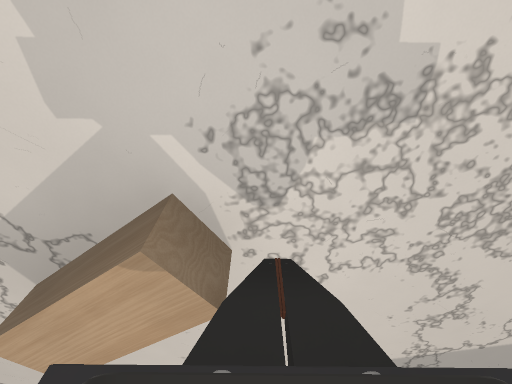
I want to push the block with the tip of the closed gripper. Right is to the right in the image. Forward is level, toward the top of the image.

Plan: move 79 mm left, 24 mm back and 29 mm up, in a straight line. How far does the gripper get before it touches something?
About 13 mm

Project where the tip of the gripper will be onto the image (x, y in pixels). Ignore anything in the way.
(76, 362)
